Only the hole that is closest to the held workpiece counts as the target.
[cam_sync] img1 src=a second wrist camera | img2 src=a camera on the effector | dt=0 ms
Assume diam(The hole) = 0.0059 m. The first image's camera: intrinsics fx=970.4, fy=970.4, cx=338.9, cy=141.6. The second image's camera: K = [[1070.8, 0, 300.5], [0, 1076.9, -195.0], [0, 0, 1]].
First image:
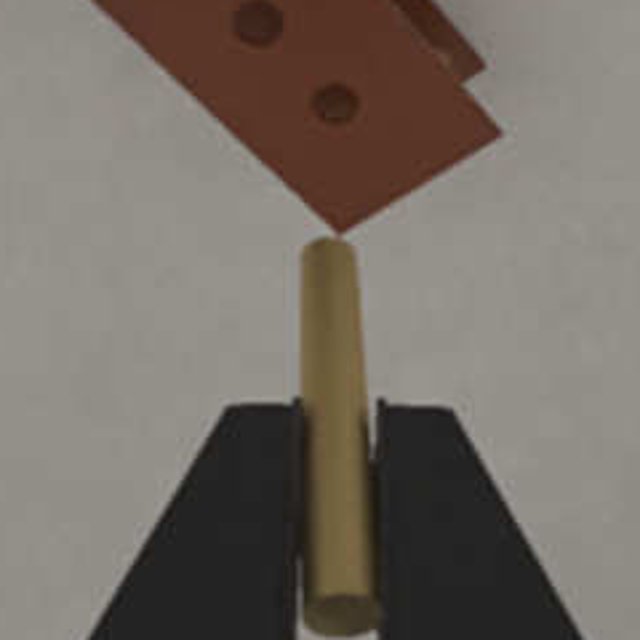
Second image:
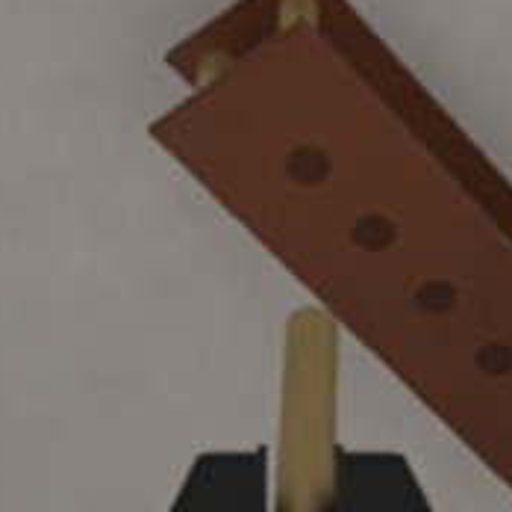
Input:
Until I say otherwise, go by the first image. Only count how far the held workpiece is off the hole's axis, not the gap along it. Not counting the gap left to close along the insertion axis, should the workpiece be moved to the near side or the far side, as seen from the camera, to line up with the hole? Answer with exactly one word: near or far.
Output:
near
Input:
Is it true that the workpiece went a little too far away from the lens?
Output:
Yes
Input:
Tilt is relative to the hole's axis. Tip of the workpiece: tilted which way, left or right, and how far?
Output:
2° to the left
